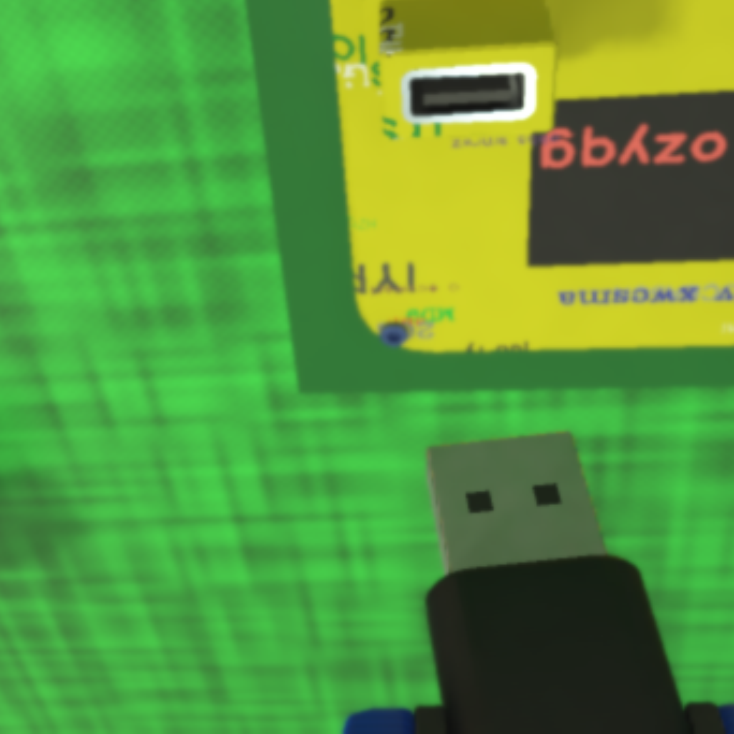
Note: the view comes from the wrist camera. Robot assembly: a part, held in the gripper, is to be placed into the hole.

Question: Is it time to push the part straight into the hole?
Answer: No. Tilt the part's back end 7 degrees left and 9 degrees towards the camera, pivoting on its tip. Move the part 1 mm right and 7 mm towards the camera. Then push it straight in.
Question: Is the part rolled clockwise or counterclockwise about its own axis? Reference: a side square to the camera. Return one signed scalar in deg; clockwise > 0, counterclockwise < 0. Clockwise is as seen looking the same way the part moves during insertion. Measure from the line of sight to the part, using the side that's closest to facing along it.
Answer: +9
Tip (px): (497, 451)
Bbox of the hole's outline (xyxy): [408, 70, 527, 117]
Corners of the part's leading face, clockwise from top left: (425, 444), (571, 428), (567, 458), (425, 473)
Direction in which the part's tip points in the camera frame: [-0.05, -0.72, 0.70]
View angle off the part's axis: 59 degrees
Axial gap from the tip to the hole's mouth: 45 mm
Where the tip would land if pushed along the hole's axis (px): (465, 144)
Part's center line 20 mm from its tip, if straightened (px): (520, 674)
